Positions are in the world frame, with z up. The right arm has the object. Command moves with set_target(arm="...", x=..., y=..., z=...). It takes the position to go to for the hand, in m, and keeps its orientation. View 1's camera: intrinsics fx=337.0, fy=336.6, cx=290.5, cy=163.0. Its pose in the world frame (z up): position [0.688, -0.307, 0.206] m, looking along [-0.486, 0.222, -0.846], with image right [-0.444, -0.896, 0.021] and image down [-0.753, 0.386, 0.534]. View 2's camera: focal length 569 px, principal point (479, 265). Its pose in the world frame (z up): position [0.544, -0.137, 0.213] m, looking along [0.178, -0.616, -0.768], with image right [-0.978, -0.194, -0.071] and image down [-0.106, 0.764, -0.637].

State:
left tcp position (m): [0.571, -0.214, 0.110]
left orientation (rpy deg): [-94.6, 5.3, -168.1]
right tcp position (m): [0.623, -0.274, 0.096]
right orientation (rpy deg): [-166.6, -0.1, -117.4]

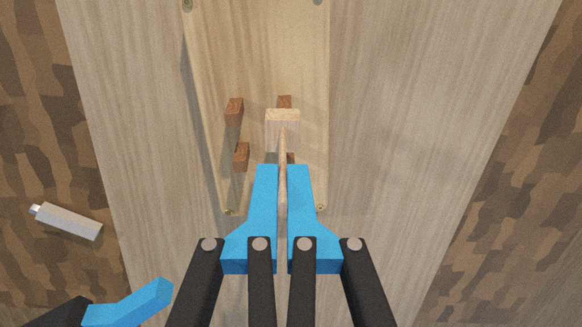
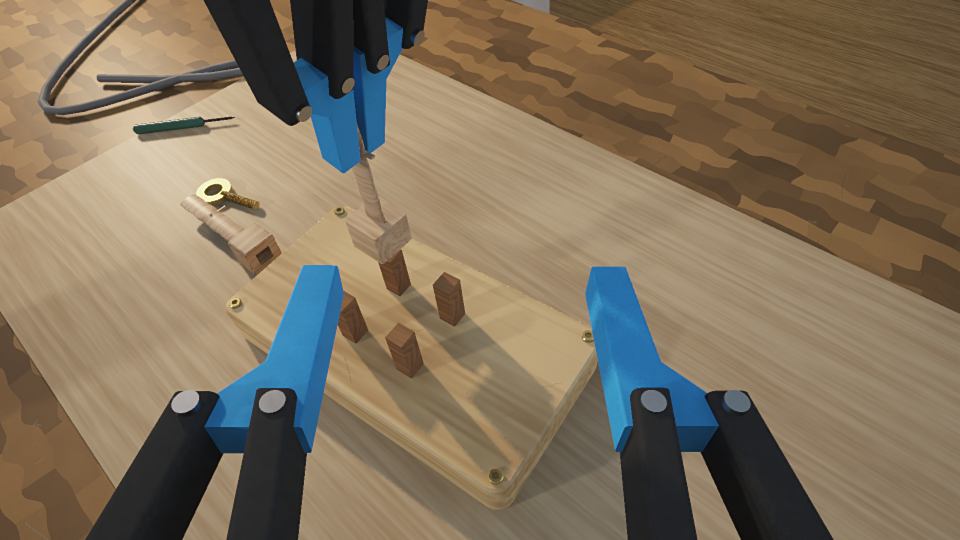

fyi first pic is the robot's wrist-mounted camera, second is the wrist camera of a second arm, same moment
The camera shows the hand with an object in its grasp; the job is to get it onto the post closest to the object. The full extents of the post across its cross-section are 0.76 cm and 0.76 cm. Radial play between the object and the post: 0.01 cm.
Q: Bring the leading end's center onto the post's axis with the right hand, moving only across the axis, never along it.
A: set_target(arm="right", x=0.623, y=-0.275, z=0.096)
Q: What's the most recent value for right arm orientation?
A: [-166.6, -0.1, -117.4]
